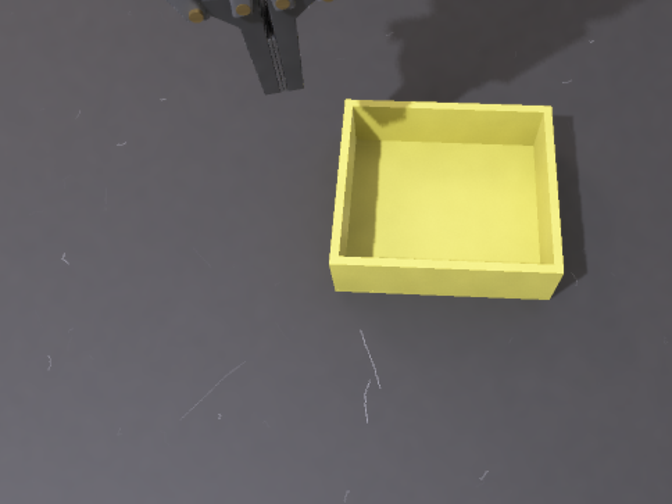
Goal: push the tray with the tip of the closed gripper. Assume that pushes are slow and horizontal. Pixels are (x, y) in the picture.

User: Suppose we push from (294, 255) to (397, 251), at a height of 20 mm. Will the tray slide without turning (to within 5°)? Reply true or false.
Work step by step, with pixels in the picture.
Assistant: In the picture, it goes mostly right.
The center of mass is at (444, 202). Projected to the push's height, it's at (445, 194).
The push's line passes below the center of mass.
Pushing right, below the center of mass, turns it counterclockwise.
Answer: false
